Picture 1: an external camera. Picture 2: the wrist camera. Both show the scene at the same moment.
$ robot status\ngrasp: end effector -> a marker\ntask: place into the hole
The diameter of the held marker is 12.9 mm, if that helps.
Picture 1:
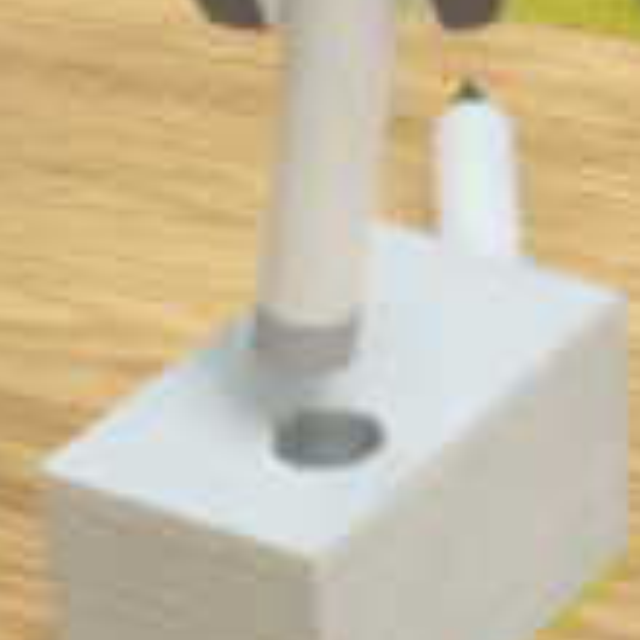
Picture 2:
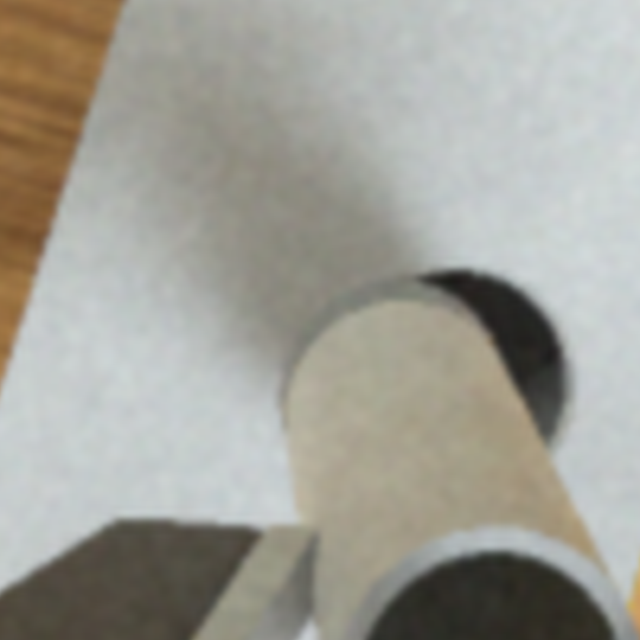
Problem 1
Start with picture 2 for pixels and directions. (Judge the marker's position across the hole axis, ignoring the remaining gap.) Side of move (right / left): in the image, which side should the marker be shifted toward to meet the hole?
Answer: Right
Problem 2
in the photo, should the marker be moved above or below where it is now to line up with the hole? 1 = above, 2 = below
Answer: 2
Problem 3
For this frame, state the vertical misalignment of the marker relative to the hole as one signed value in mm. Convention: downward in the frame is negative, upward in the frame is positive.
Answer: +2 mm
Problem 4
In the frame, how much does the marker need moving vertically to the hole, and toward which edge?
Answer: 2 mm, toward the bottom edge
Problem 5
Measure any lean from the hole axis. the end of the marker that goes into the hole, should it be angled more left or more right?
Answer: right
